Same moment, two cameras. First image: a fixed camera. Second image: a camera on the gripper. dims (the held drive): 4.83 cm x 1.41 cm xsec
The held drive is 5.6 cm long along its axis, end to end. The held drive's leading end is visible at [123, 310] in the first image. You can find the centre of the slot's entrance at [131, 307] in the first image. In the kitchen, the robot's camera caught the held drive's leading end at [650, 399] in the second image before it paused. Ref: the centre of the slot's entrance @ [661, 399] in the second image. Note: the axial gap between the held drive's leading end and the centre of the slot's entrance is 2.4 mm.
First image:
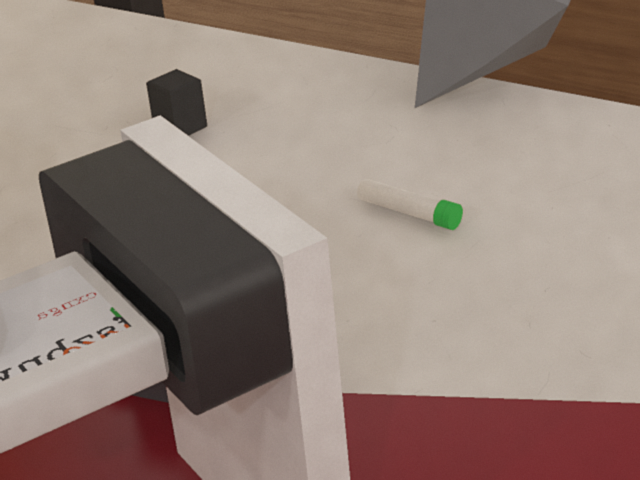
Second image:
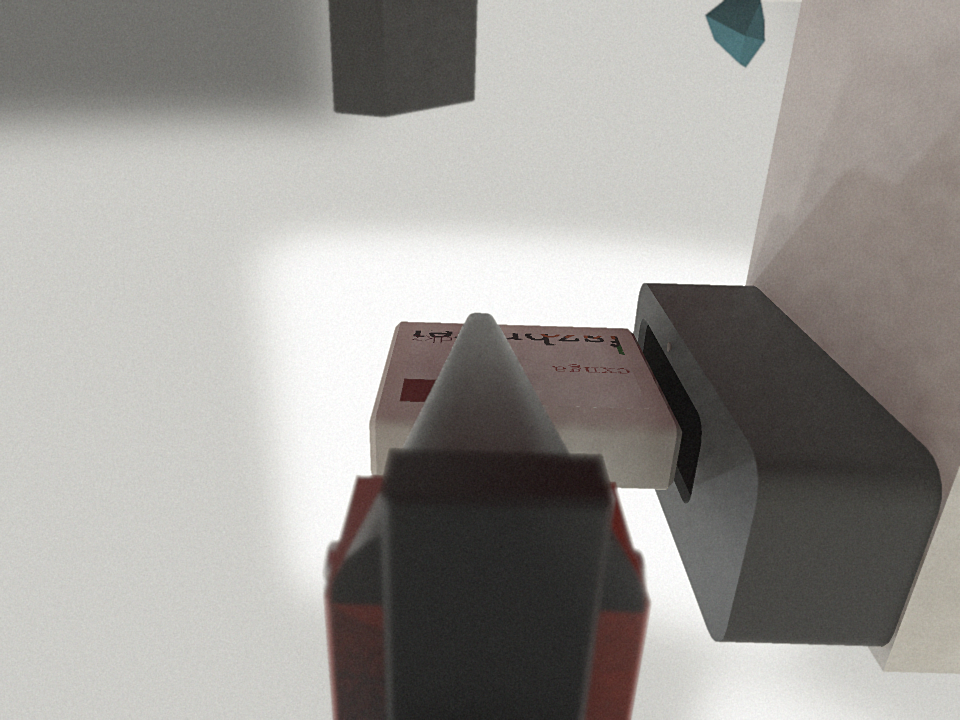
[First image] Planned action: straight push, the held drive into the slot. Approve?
Yes. It's lined up and straight, so guide it straight in.

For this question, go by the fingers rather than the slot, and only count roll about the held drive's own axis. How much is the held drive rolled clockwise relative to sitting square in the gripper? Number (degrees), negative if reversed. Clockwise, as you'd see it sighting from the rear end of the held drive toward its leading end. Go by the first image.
0.0

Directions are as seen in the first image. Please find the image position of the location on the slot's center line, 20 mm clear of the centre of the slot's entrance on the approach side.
[58, 337]

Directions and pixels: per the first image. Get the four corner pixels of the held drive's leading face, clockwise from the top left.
[80, 253], [162, 334], [169, 372], [88, 290]

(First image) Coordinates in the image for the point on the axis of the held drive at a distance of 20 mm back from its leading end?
[49, 341]

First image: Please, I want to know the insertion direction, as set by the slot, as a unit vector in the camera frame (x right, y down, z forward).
[0.83, -0.35, 0.43]

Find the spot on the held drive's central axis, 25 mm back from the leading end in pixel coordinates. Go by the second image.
[532, 396]

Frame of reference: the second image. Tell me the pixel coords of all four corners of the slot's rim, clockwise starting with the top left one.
[642, 319], [701, 427], [687, 503], [633, 380]

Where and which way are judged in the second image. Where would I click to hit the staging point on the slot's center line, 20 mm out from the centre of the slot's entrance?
[567, 397]

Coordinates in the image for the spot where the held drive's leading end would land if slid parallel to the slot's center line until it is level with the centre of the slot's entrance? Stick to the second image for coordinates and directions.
[661, 399]

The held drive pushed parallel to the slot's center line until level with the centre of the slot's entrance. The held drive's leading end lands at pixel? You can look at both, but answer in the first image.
[131, 307]
